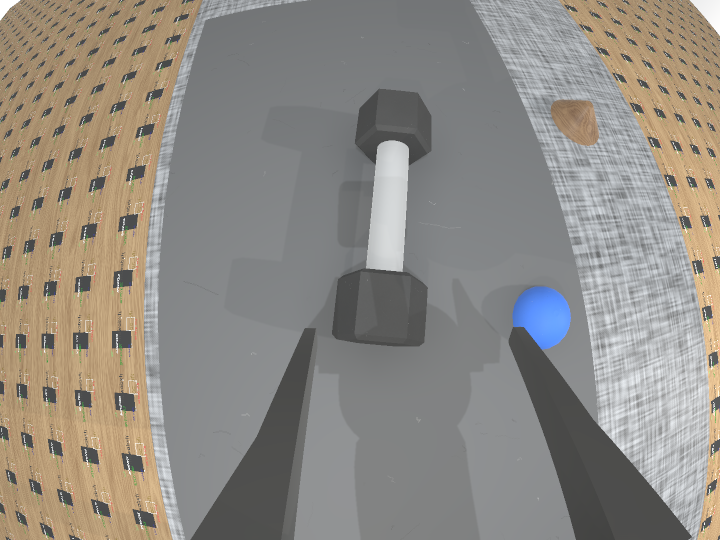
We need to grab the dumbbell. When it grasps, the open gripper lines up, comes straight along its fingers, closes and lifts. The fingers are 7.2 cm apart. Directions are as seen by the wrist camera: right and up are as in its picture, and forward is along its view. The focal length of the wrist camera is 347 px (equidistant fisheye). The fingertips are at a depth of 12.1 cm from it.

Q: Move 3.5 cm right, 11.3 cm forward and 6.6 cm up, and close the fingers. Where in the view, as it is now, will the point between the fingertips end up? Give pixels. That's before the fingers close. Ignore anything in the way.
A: [440, 209]

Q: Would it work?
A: No
